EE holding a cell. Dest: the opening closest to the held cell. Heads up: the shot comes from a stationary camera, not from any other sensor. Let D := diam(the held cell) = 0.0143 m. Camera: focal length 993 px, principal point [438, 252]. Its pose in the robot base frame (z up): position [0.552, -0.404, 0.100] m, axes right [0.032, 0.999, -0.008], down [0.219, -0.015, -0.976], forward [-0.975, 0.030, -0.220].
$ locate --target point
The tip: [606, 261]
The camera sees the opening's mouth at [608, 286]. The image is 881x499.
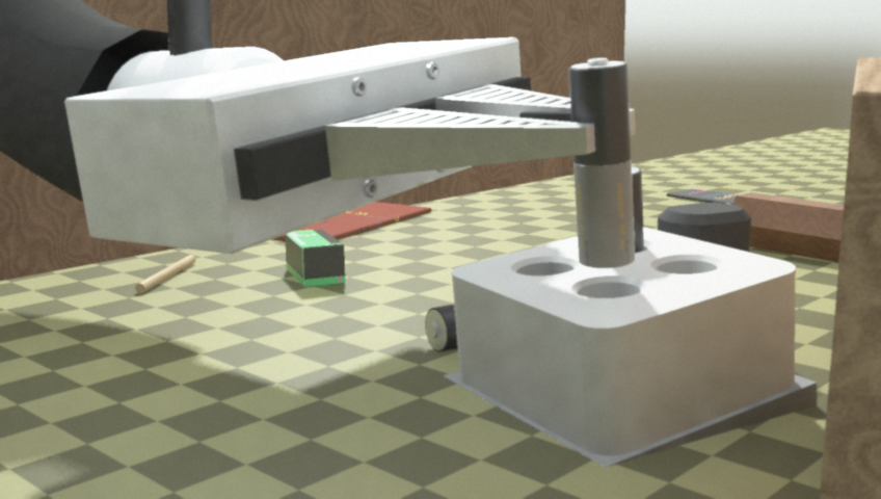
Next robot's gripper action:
It's lined up and straight, so push it straight in.
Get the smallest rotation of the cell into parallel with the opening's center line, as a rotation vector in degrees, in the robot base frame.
[0, 0, 0]
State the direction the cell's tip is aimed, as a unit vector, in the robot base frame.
[-0.04, 0.08, -1.00]
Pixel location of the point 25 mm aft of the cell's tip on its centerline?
[602, 165]
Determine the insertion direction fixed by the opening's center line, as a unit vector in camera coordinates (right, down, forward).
[0.09, 0.96, 0.26]
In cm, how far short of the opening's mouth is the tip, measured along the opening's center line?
0.7 cm
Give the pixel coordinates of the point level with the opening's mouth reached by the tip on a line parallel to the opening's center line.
[607, 286]
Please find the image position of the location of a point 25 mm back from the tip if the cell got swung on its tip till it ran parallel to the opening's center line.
[602, 165]
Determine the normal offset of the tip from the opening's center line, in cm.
0.0
